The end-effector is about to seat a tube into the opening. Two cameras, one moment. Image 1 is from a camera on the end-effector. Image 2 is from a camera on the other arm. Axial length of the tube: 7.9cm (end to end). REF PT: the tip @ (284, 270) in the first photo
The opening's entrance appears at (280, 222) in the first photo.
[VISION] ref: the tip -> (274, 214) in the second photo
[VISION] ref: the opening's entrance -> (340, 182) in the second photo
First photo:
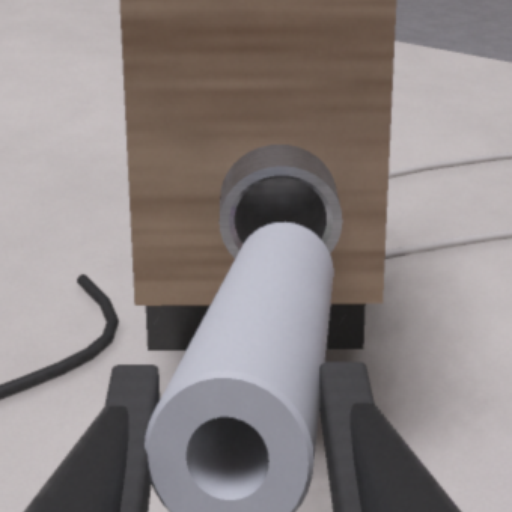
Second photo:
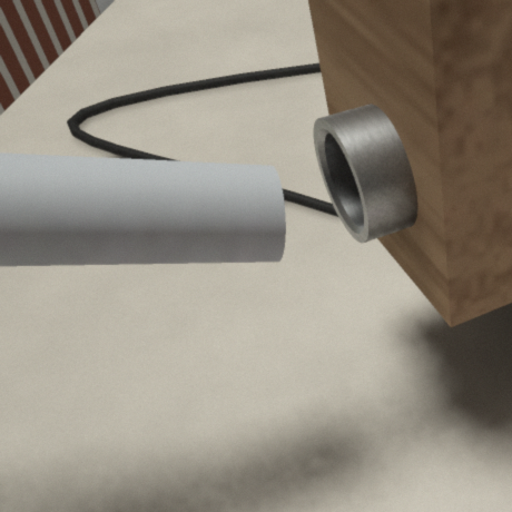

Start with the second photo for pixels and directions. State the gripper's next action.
Swing the tube's rear end 18 degrees down in the image and 3 degrees away from the camera, pivoting on its tip. Move the tube 2 mm up in the image and 1 mm toward the camera. Then guide it straight in.
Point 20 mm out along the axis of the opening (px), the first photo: (285, 272)
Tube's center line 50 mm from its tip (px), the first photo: (256, 363)
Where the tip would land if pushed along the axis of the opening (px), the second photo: (342, 193)
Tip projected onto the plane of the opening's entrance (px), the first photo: (281, 232)
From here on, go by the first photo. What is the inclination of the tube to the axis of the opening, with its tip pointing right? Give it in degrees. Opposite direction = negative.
6
